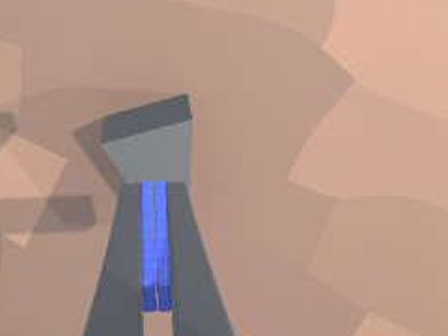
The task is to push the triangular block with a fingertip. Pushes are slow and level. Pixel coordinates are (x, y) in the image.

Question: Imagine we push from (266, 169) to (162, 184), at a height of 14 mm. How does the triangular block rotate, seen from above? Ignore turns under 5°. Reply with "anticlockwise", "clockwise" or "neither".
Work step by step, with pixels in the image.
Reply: In the image, it goes mostly left.
The center of mass is at (159, 161).
The push's line passes below the center of mass.
Pushing left, below the center of mass, turns it clockwise.
Answer: clockwise
